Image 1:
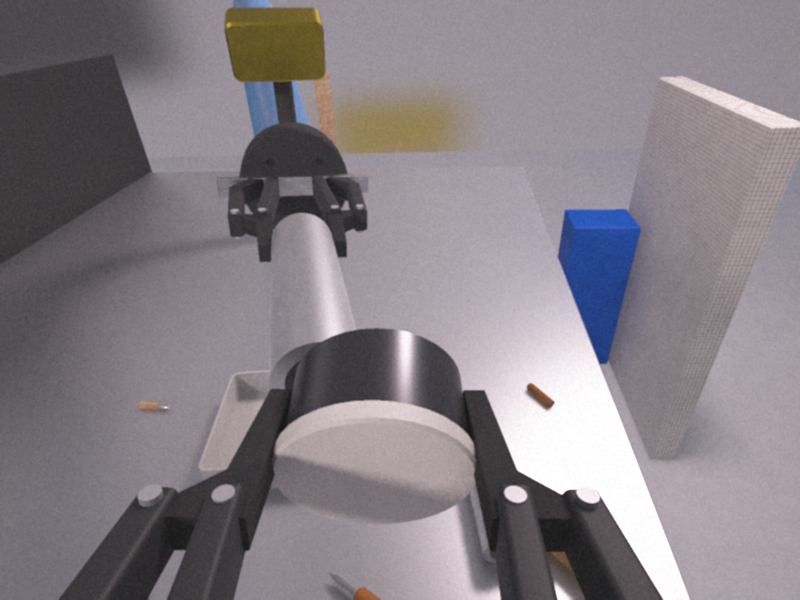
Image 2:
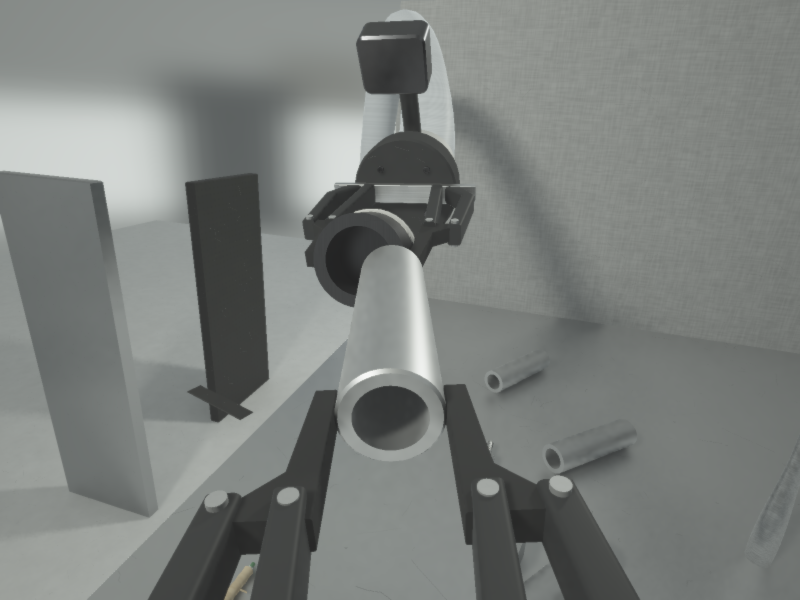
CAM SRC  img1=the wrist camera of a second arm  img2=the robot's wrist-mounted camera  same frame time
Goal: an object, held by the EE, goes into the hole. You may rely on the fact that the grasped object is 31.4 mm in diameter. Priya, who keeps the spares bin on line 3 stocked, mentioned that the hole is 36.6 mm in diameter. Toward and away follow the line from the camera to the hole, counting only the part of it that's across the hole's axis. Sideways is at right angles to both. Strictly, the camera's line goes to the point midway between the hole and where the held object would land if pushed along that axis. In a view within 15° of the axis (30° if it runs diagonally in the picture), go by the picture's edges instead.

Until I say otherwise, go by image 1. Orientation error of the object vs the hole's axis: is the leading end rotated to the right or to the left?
Right
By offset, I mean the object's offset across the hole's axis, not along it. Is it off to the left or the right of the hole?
left
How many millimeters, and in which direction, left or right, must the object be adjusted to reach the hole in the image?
18.5 mm, right
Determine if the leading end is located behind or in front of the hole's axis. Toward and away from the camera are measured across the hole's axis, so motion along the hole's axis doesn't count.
Behind
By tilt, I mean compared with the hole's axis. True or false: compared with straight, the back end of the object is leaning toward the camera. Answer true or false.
false
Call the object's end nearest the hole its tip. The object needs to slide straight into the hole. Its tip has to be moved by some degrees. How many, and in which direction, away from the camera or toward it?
12.8 degrees, away from the camera.
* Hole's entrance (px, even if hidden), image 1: (378, 386)
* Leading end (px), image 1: (319, 382)
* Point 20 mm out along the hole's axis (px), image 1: (380, 338)
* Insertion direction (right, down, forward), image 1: [0.00, 0.66, -0.75]
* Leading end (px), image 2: (392, 275)
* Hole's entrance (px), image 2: (358, 261)
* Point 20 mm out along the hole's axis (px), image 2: (346, 266)
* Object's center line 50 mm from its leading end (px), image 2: (391, 316)
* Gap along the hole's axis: 5.8 mm
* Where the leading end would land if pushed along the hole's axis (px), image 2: (394, 273)
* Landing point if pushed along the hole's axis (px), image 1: (317, 397)
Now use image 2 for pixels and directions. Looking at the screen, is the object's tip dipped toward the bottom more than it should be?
No
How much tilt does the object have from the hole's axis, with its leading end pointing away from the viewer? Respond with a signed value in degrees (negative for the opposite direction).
5.8
